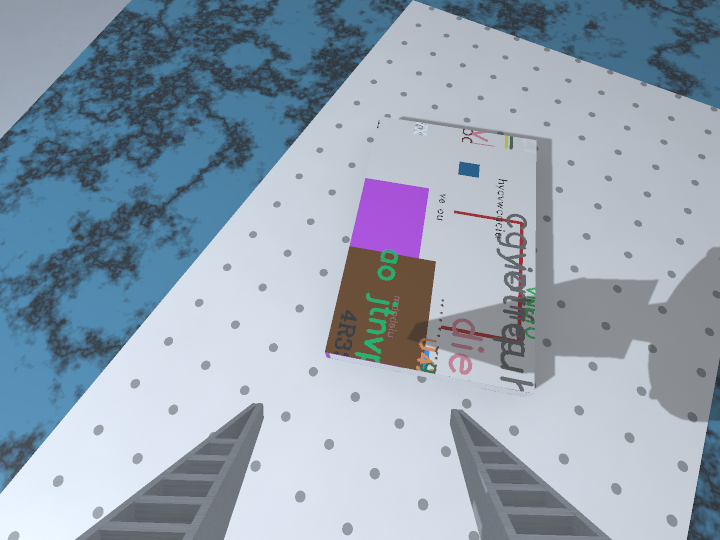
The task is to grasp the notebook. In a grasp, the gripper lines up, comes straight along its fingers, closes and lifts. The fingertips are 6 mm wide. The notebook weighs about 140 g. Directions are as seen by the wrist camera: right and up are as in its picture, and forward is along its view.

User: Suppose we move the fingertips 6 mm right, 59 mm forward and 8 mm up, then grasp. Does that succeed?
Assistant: No.

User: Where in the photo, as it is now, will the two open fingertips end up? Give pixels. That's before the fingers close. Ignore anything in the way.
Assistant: (307, 348) and (433, 352)

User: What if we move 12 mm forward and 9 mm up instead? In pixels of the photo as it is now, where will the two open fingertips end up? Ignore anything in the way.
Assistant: (271, 373) and (442, 378)

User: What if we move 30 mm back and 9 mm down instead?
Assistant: (231, 496) and (480, 503)
